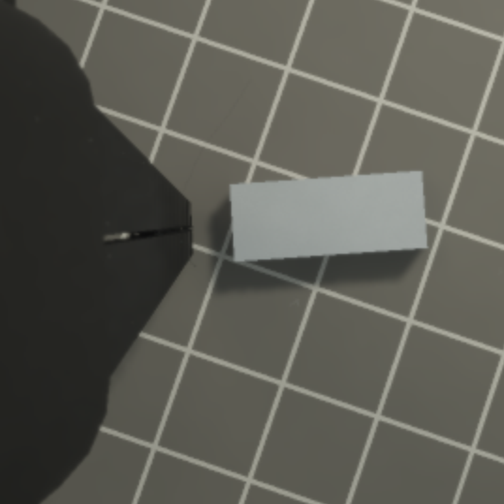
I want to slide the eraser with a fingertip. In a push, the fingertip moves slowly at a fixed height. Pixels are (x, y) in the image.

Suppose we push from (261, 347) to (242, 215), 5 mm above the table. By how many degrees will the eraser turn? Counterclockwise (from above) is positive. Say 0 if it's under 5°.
-32
